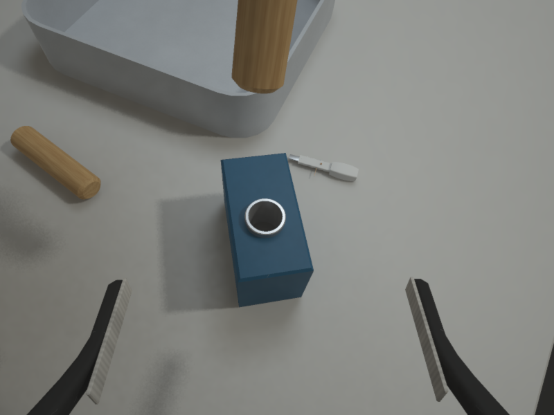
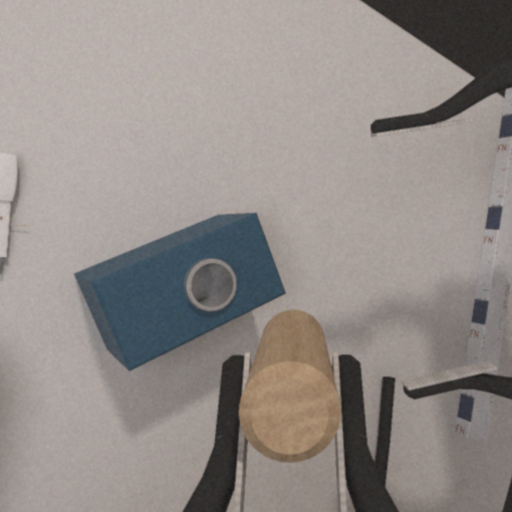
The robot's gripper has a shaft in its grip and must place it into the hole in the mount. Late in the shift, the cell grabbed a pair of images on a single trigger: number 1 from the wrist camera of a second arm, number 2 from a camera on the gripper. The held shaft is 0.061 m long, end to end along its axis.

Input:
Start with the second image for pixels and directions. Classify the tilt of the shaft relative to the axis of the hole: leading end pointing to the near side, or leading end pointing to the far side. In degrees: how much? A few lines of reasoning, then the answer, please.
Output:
Leading end at (293, 339)
50 mm back along its center line: (290, 395)
If it were straight, that would be at (421, 386)
The difference has a component of 104.5 px to the near side
At about 4.86 px/mm, that's 104.5 / 4.86 = 21.5 mm
Its back end leans asin(21.5 / 50) = 25° that way, so its leading end points to the far side
Answer: Far side, 25°
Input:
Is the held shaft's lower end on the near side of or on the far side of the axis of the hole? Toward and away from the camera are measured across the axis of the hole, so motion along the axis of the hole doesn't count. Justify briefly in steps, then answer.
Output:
The second image: leading end at (293, 339), hole at (212, 285)
The first image: leading end at (256, 86), hole at (265, 215)
Let g be the gap along the axis, d the offset away from the second image's camera, and s the offset downward in the second image
s ≈ 8.2 mm
In the second image it looks 22.5 mm out along the axis: 0.34 g + 0.94 d - 0.05 s = 22.5
In the first image it looks 37.7 mm out along the axis: 0.46 g - 0.8 d + 0.38 s = 37.7
Solving: g = 72.2 mm, d = -1.7 mm
Answer: Near side
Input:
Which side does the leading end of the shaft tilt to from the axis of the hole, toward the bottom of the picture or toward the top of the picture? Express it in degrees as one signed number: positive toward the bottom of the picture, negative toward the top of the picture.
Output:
-9
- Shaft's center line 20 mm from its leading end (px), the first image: (266, 12)
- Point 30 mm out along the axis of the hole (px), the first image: (269, 180)
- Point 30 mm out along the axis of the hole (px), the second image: (244, 293)
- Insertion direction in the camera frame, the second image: [-0.46, -0.02, 0.89]
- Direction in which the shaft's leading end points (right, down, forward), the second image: [-0.01, -0.03, 1.00]
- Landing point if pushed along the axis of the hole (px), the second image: (200, 306)
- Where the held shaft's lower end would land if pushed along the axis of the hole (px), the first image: (252, 204)
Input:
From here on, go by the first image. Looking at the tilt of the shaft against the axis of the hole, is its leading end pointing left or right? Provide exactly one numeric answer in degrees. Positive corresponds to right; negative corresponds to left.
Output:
-4
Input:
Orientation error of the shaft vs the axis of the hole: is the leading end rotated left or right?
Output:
Left
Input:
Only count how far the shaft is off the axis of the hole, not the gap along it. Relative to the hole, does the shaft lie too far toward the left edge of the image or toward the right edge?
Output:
It lies too far toward the left edge.
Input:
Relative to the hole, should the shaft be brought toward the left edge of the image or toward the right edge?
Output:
It should be brought toward the right edge.
